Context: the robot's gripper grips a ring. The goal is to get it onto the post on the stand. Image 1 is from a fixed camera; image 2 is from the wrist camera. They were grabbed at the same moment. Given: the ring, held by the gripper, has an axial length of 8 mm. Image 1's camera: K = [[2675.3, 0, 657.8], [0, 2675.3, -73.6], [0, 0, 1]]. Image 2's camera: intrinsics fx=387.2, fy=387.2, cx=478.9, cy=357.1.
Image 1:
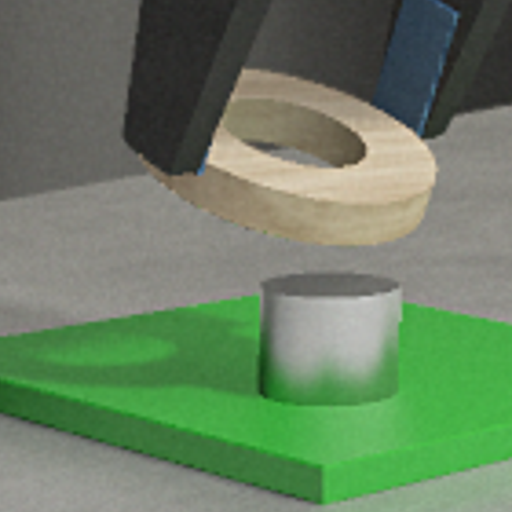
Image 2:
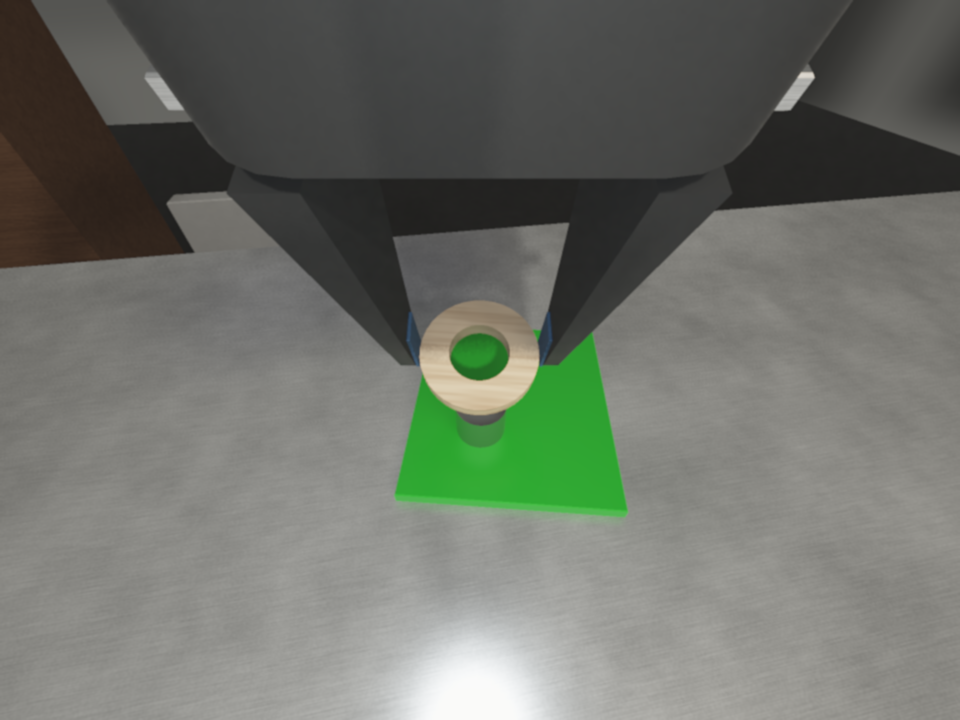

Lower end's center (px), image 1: (280, 175)
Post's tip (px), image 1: (330, 285)
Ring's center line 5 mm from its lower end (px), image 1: (288, 149)
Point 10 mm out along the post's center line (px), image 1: (331, 226)
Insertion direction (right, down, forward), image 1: [-0.02, 1.00, 0.05]
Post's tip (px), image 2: (481, 404)
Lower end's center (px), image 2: (479, 359)
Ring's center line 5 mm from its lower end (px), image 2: (479, 354)
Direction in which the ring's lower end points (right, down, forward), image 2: [0.00, 0.39, 0.92]
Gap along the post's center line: 18 mm
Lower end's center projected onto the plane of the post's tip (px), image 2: (479, 385)
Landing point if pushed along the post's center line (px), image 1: (279, 277)
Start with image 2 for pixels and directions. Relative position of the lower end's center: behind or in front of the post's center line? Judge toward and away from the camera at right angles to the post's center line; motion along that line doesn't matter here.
Behind
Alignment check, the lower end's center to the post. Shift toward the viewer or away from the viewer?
Toward
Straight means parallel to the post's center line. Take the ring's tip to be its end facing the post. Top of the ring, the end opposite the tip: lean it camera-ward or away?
Away
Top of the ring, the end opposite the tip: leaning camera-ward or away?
Camera-ward
